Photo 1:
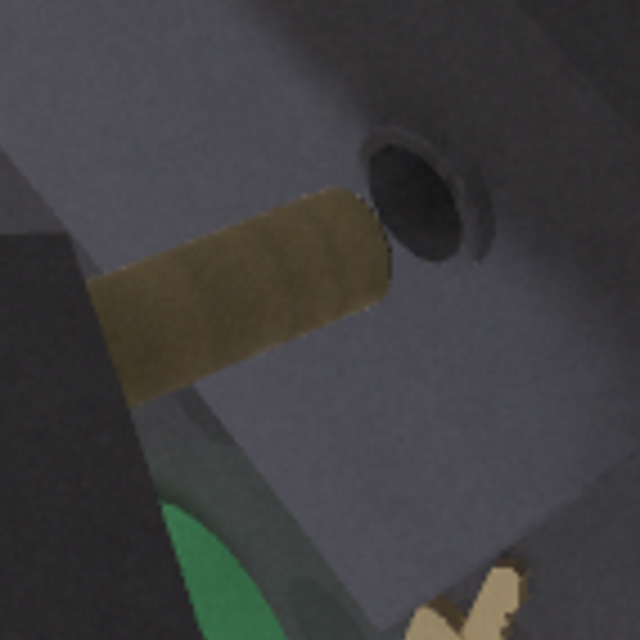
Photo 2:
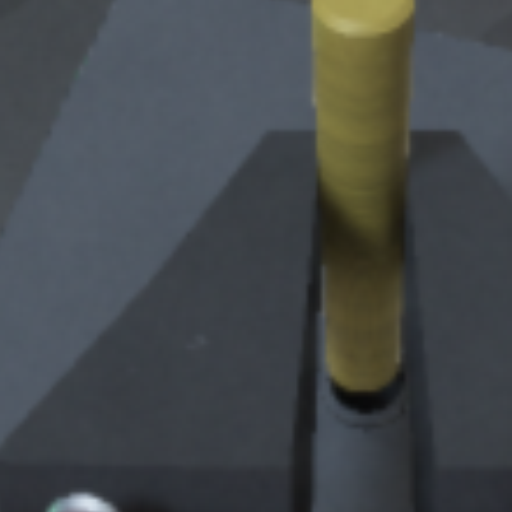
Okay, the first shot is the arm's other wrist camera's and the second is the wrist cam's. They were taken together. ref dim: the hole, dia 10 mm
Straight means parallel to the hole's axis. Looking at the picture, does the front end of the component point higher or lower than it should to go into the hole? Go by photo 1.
lower
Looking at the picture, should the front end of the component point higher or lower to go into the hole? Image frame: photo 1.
higher
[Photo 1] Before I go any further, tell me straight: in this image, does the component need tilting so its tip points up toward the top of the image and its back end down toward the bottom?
Yes
